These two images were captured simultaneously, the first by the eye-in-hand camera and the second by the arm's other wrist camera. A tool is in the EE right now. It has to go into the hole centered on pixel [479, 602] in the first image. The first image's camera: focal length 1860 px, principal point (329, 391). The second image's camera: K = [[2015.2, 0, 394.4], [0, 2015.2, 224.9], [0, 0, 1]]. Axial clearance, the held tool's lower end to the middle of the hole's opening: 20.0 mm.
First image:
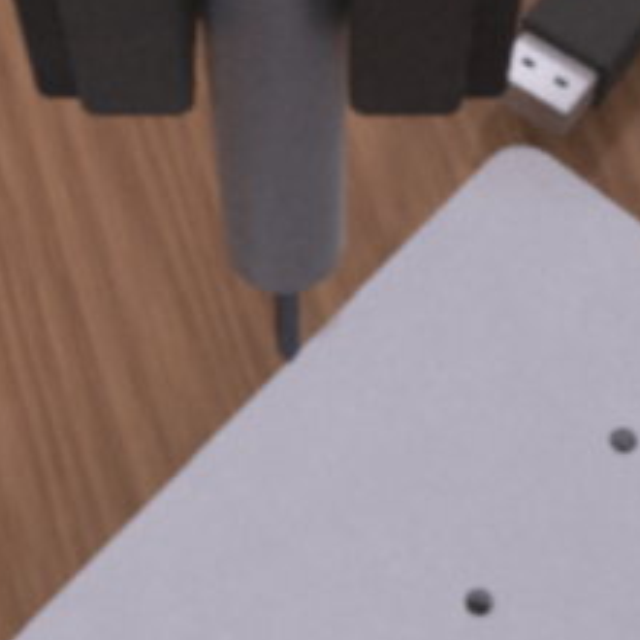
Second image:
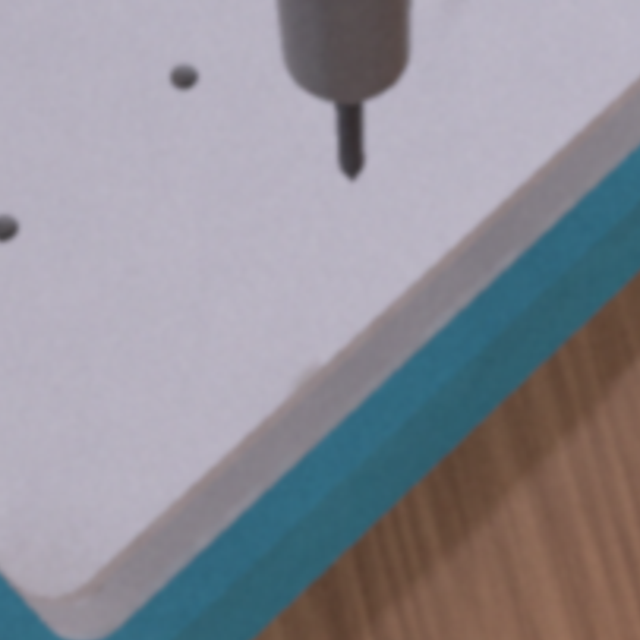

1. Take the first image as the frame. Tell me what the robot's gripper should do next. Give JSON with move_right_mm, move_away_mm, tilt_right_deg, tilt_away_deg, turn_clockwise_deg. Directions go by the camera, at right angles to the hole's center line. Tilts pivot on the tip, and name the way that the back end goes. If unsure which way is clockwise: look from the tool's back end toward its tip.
{"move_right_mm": 23.7, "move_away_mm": -18.0, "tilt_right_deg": 1, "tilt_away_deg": 1, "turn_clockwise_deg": 0}
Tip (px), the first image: (289, 362)
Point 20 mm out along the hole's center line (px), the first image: (495, 543)
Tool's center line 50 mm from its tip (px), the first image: (277, 113)
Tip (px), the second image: (352, 180)
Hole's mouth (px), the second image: (184, 76)
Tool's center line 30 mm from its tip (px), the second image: (345, 34)
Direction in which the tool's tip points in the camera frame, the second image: [0.00, 0.40, 0.92]
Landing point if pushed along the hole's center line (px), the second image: (358, 256)
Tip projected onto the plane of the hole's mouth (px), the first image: (291, 433)
